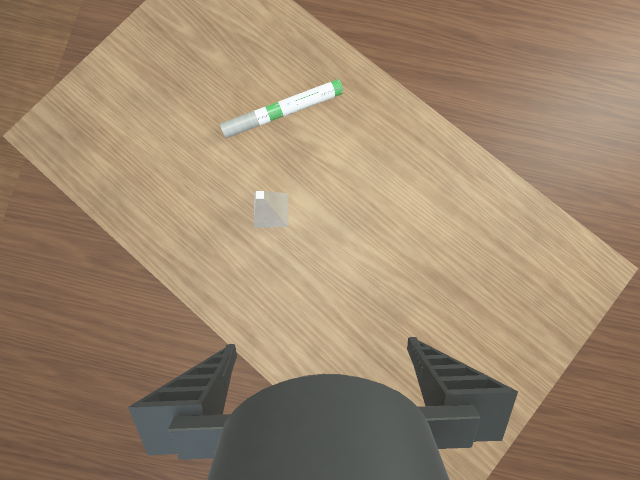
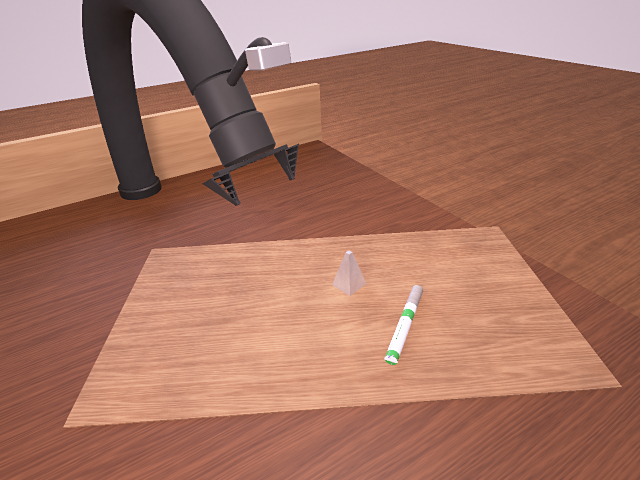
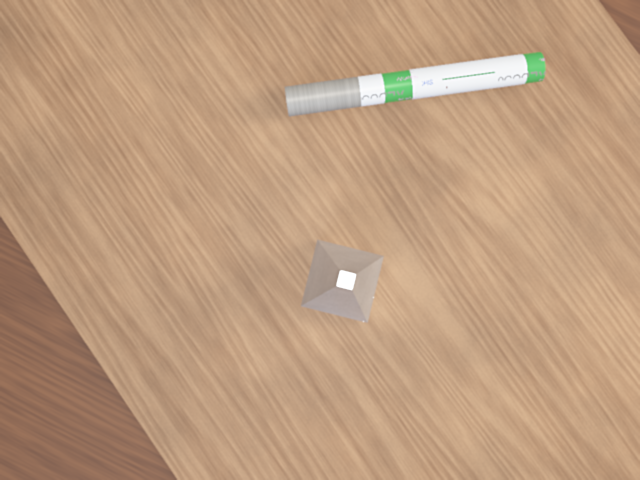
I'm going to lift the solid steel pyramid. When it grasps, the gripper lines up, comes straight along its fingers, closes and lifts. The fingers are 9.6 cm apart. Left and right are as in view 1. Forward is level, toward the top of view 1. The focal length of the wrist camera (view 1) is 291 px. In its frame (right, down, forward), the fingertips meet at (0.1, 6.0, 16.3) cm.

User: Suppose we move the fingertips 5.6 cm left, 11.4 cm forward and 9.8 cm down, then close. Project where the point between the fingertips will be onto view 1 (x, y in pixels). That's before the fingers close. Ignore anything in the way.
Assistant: (261, 196)

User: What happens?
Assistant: It's held firmly, and lifts cleanly.

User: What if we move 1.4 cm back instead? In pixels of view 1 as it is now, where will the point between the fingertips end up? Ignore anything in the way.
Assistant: (322, 371)

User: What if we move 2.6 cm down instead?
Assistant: (321, 336)

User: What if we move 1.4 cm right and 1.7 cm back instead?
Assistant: (347, 379)

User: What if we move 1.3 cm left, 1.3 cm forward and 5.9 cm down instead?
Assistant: (304, 311)

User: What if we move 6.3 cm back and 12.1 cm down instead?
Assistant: (320, 384)

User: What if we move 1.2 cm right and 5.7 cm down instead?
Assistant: (337, 328)

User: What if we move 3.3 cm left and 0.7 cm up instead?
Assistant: (259, 349)

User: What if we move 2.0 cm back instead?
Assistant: (322, 384)
